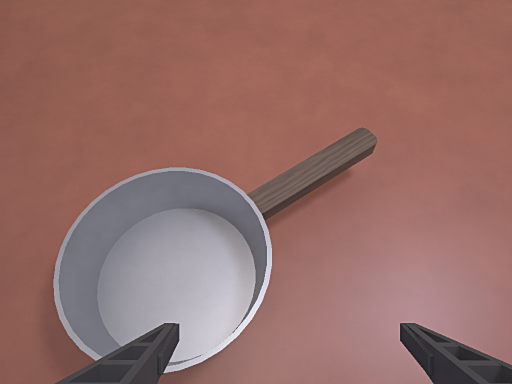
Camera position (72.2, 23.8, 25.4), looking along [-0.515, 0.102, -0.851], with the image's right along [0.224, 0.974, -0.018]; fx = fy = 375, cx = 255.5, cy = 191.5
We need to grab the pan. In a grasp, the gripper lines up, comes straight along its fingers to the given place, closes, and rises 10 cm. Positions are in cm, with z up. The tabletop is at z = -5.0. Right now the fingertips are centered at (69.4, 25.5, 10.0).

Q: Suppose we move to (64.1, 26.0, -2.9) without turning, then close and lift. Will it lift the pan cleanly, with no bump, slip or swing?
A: No
